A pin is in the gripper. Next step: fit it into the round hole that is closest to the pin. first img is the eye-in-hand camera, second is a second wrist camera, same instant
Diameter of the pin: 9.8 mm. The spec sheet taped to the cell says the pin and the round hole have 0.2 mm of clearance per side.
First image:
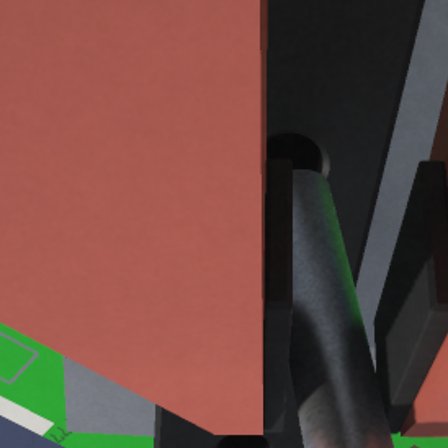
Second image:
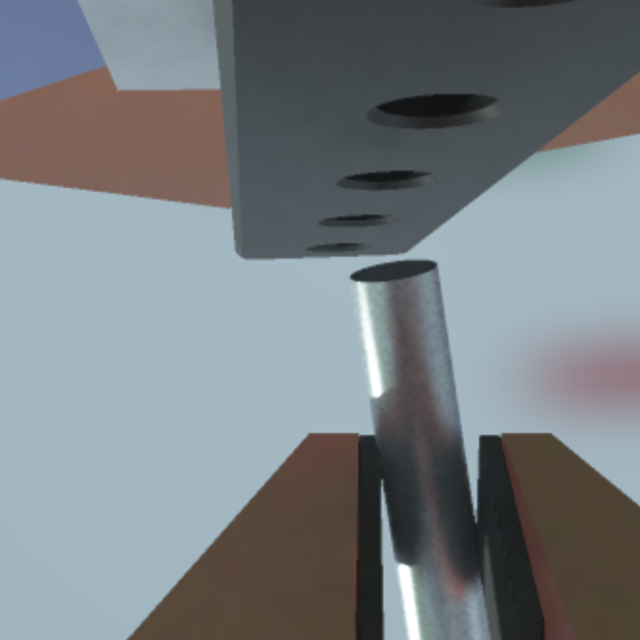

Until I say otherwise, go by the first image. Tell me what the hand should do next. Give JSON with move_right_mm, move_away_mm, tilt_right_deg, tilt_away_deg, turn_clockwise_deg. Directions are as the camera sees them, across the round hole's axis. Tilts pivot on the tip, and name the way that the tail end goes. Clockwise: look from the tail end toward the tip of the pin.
{"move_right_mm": -0.3, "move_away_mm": 1.3, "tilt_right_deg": -4, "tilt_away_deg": -18, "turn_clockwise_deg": 0}
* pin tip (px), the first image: (294, 194)
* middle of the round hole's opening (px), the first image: (289, 167)
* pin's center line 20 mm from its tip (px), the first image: (320, 314)
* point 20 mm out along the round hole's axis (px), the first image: (298, 242)
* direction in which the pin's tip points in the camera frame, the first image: [-0.14, -0.84, 0.52]
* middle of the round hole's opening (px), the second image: (387, 180)
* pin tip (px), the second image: (393, 270)
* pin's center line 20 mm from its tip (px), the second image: (419, 442)
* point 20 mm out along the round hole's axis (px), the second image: (396, 360)
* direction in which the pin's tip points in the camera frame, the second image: [-0.15, -0.98, -0.15]
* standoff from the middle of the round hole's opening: 10.3 mm
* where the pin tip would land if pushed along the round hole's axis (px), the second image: (388, 178)
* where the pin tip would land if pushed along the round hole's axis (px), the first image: (290, 159)
